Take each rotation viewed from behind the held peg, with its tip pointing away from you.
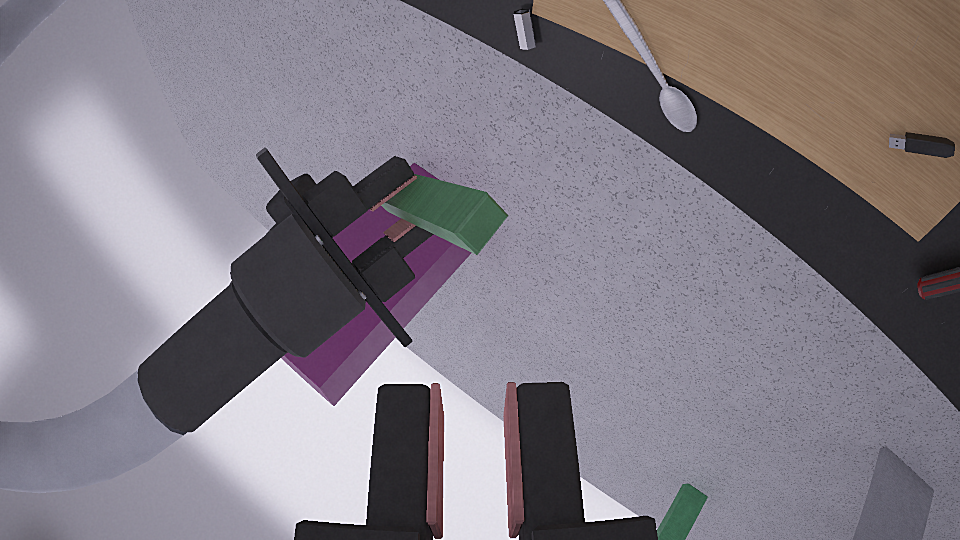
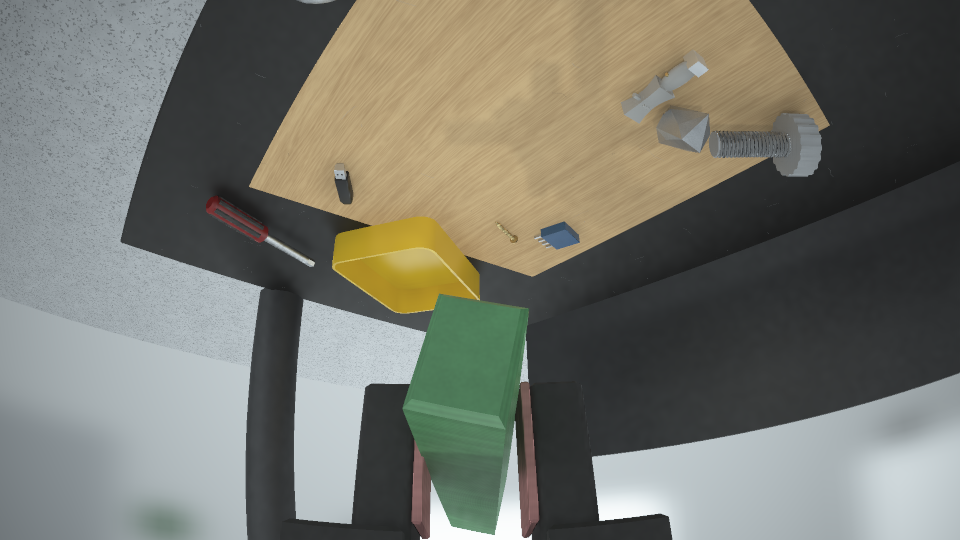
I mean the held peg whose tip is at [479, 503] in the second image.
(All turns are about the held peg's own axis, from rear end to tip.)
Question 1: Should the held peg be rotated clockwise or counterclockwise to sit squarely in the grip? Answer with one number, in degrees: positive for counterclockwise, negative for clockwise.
13
